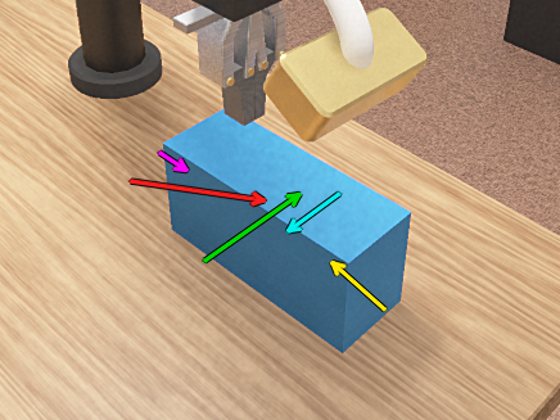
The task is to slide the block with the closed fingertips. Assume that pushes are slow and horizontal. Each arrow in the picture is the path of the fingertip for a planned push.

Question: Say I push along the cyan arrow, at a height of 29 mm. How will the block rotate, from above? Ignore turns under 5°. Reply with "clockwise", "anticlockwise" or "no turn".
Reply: no turn
